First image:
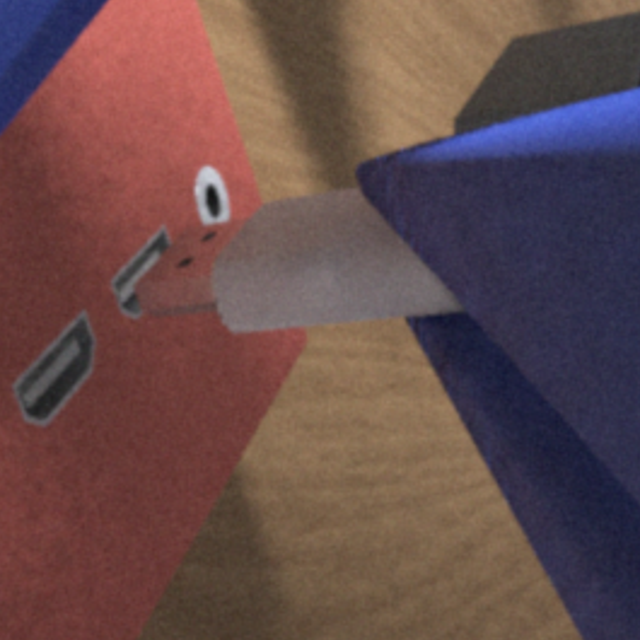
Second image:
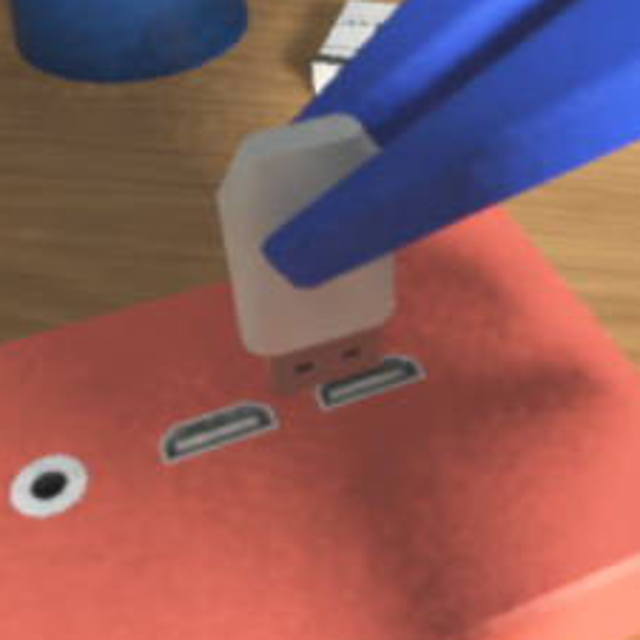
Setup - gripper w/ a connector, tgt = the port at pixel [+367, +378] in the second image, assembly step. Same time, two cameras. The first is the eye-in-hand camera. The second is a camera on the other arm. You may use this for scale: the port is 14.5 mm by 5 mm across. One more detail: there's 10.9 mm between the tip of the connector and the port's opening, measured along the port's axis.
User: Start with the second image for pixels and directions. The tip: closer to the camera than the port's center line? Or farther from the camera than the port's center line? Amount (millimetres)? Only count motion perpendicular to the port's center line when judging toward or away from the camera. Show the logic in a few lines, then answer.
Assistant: The second image: tip at (323, 371), port at (367, 378)
The first image: tip at (166, 275), port at (59, 371)
Let g be the gap along the axis, d the offset away from the second image's camera, and s the offset to the right in the second image
s ≈ -5.8 mm
In the second image it looks 1.3 mm out along the axis: 0.66 g + 0.75 d + 0.02 s = 1.3
In the first image it looks -8.5 mm across the axis (down is positive): 0.99 d + 0.15 s = -8.5
Solving: g = 10.9 mm, d = -7.7 mm
=> closer, 7.7 mm
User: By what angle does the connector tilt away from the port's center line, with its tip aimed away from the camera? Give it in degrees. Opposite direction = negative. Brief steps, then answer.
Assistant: Tip at (323, 371)
30 mm back along its center line: (306, 183)
If it were straight, that would be at (306, 183)
The difference has a component of 0.0 px farther from the camera
At about 5.61 px/mm, that's 0.0 / 5.61 = 0.0 mm
Its back end leans asin(0.0 / 30) = 0° that way
=> 0
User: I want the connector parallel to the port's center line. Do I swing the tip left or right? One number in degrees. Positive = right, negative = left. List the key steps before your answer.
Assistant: Tip at (323, 371)
30 mm back along its center line: (306, 183)
If it were straight, that would be at (306, 183)
The difference has a component of 0.0 px left
At about 9.39 px/mm, that's 0.0 / 9.39 = 0.0 mm
Its back end leans asin(0.0 / 30) = 0° that way
=> 0
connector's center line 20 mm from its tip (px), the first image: (356, 250)
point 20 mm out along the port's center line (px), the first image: (239, 356)
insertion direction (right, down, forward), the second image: [-0.01, 0.74, 0.67]
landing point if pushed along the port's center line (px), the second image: (328, 424)
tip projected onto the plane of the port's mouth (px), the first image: (77, 286)
